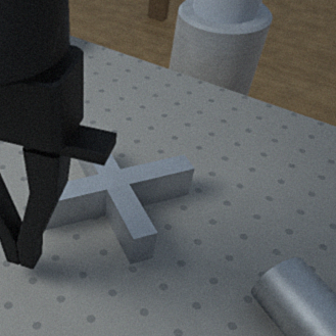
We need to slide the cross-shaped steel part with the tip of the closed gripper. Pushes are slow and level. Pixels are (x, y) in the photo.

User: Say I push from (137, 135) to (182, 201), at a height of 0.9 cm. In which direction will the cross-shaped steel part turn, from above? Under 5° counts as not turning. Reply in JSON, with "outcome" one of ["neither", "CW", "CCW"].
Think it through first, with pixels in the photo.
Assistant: In the photo, it goes mostly down.
The center of mass is at (112, 192).
The push's line passes right of the center of mass.
Pushing down, right of the center of mass, turns it clockwise.
Answer: {"outcome": "CW"}
